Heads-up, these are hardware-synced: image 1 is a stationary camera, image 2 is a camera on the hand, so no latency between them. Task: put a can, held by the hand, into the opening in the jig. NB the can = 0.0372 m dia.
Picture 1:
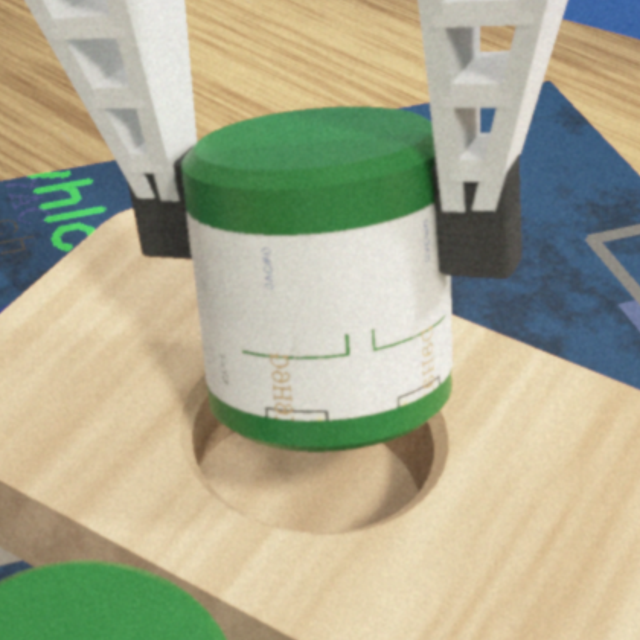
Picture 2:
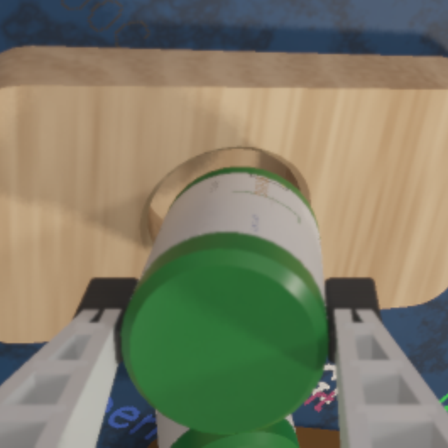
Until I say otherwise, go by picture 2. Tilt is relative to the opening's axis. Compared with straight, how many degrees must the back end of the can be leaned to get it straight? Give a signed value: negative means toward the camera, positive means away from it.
+18°

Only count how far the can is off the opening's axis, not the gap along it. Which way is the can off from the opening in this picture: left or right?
right

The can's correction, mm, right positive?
-2.1 mm

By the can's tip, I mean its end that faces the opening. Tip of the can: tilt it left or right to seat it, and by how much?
Left by 12°
